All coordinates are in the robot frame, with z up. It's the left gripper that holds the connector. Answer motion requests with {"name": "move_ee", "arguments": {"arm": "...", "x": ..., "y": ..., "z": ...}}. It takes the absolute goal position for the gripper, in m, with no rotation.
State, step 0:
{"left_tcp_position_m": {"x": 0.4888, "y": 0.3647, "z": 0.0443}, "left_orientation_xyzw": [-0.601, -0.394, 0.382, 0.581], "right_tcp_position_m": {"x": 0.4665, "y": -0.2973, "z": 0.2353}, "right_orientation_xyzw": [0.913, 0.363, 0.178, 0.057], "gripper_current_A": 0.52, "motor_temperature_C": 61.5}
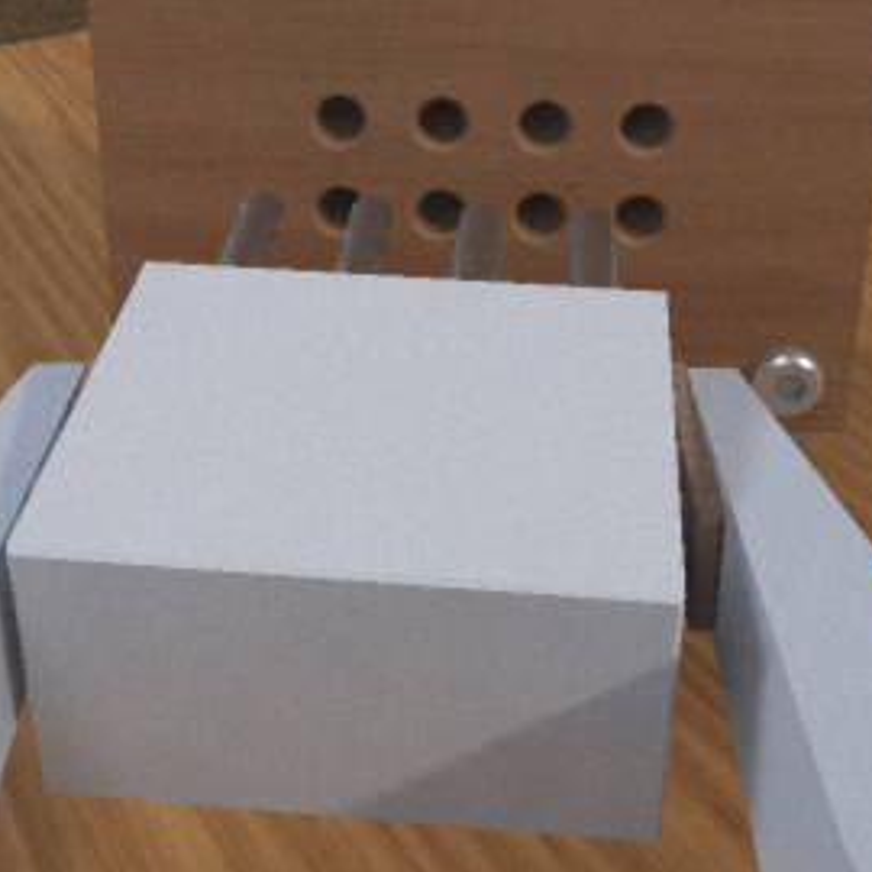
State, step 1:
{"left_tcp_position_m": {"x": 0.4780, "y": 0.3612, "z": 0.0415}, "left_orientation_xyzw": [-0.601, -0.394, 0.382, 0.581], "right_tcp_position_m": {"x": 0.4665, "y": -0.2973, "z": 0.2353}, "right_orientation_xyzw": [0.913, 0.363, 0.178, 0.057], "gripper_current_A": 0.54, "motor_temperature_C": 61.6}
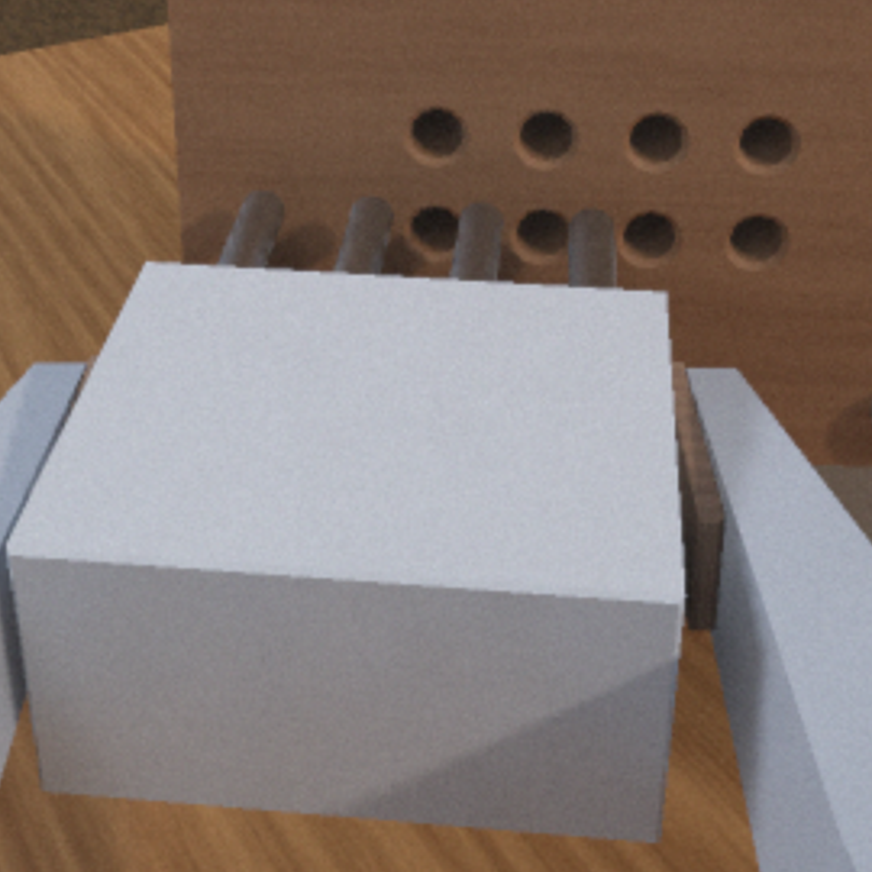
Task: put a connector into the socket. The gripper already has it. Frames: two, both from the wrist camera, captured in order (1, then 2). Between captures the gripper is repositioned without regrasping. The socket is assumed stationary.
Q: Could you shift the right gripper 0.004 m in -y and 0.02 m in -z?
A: {"name": "move_ee", "arguments": {"arm": "right", "x": 0.4665, "y": -0.3013, "z": 0.2153}}
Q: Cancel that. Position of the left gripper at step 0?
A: {"x": 0.4888, "y": 0.3647, "z": 0.0443}
